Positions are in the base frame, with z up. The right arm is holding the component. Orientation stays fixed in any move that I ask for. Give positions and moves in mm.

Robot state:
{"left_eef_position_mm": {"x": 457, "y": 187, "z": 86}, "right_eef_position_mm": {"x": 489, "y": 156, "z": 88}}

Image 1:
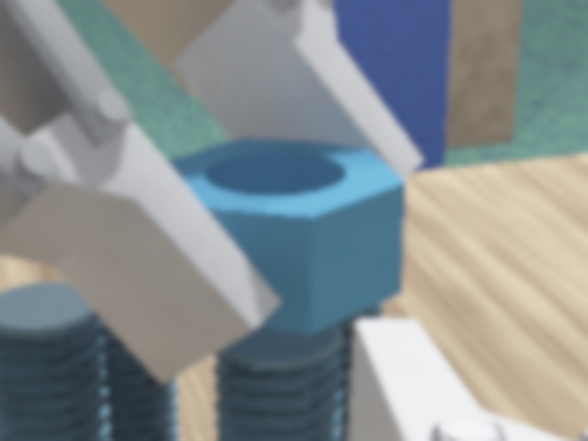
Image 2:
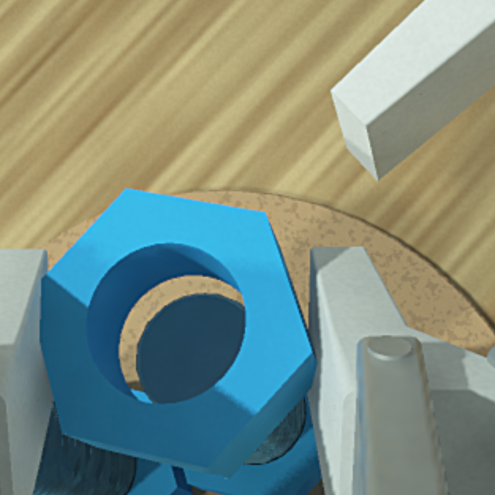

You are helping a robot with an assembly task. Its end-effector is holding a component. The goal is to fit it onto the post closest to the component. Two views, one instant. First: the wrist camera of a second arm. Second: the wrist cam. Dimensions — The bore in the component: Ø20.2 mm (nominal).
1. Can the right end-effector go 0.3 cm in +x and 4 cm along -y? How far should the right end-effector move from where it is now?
{"x": 3, "y": -40, "z": 0}
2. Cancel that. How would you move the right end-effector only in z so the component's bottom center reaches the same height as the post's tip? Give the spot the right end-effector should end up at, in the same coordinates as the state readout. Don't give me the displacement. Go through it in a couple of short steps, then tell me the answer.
Now at {"x": 489, "y": 156, "z": 88}
Move by {"x": 0, "y": 0, "z": -8}
x: 489 + 0 = 489
y: 156 + 0 = 156
z: 88 - 8 = 80
Answer: {"x": 489, "y": 156, "z": 80}
